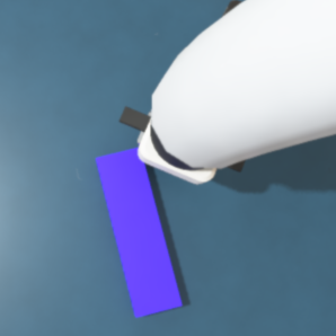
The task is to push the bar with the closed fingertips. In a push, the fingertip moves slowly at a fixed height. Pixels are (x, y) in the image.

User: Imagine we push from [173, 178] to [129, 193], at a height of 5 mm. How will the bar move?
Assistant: It slides, and turns counterclockwise by about 25° (seen from above).

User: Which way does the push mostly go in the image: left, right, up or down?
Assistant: left
